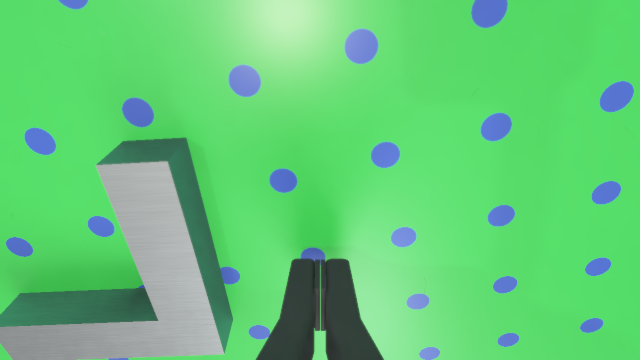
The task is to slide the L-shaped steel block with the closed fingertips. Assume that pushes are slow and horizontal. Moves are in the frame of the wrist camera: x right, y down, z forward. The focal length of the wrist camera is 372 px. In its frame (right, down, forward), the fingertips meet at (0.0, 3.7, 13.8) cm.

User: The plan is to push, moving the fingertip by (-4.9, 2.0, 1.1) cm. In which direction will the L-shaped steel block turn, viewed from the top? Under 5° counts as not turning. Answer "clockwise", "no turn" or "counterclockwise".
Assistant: clockwise
